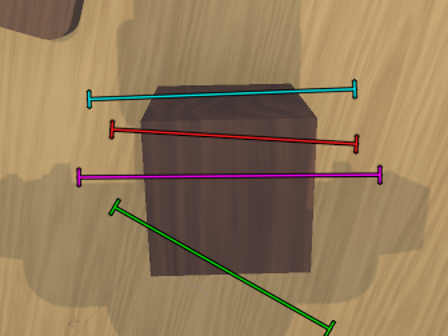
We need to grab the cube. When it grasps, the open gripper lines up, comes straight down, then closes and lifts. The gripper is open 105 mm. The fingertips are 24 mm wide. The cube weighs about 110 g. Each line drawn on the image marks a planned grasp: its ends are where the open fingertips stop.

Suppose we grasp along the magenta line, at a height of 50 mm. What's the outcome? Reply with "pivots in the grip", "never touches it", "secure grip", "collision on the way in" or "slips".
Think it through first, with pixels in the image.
Open fingertips: (79, 177) and (379, 174)
Way in: clear.
The fingers overlap it by 7 mm from their tips.
Width at the pads: 57 mm
Once gripped, the pads press on it head-on.
Weight: about 110 g
Center of mass: (227, 170), 6 mm horizontally from the middle of where it's gripped
The pads can hold that.
Answer: secure grip
